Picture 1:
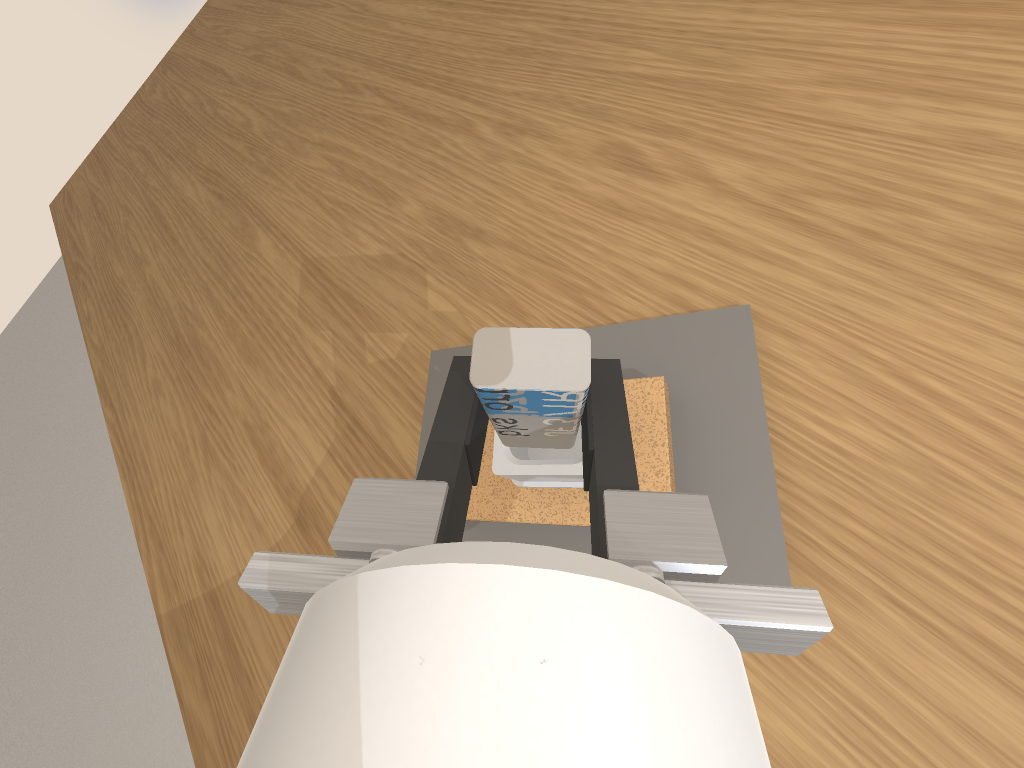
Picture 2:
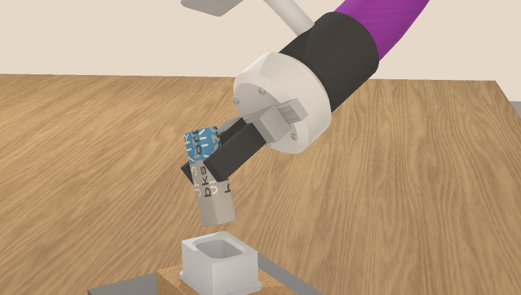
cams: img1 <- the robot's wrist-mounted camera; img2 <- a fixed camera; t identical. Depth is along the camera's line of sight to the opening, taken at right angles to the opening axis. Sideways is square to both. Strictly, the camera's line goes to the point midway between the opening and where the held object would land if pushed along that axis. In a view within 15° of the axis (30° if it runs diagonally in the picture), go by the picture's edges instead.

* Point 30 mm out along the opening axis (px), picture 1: [509, 407]
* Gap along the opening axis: 0.0136 m
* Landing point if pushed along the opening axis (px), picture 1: [552, 436]
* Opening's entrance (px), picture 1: [546, 430]
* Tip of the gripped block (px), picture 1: [538, 427]
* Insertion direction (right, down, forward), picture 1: [0.42, 0.32, 0.85]
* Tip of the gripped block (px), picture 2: [219, 223]
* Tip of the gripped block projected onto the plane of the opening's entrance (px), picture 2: [220, 244]
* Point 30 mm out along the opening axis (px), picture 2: [217, 198]
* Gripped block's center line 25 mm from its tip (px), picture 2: [210, 181]
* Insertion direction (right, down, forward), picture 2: [0.01, 0.96, 0.27]

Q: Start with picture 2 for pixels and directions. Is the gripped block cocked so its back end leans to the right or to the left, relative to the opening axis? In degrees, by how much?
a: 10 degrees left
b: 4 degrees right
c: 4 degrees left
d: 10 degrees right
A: a

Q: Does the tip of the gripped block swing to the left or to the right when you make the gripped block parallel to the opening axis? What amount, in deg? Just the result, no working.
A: 10 degrees left
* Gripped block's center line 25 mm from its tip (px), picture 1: [535, 404]

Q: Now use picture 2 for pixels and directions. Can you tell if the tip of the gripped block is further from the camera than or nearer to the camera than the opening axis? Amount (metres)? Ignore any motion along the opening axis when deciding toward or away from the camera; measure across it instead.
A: 0.0032 m further
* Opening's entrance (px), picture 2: [218, 246]
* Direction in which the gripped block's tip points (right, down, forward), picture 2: [0.21, 0.98, -0.02]

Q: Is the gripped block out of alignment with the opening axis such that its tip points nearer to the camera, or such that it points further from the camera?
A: Nearer

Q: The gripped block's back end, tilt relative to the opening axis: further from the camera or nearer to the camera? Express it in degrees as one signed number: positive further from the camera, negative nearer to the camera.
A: 18
